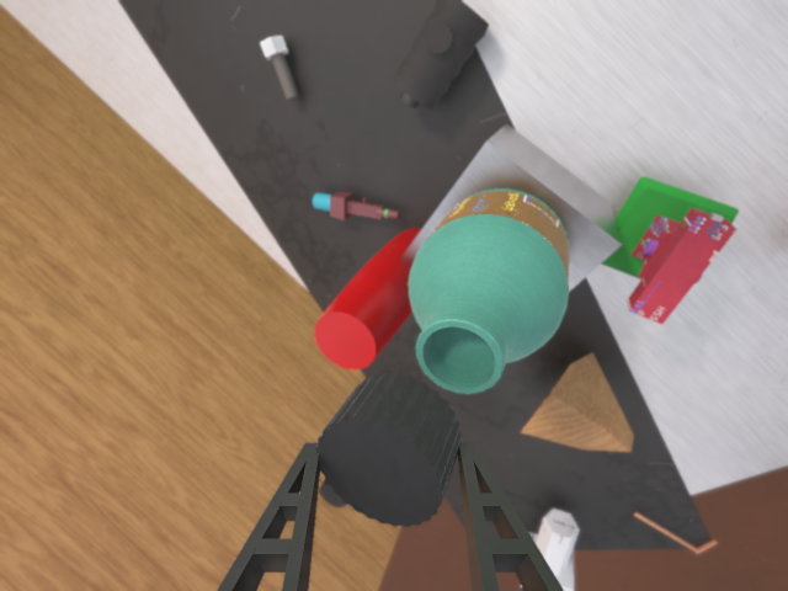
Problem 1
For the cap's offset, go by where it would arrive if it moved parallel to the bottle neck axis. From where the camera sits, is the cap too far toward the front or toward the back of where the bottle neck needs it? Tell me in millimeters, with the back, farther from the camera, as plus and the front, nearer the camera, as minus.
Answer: +10 mm
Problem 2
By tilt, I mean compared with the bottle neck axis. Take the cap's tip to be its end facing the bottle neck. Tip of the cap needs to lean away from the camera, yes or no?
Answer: No
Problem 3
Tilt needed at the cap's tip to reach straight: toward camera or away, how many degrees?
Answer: Toward, 2°
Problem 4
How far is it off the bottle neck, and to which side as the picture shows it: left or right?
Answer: 8 mm to the left
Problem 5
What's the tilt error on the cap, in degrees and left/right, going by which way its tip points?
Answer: 2° right
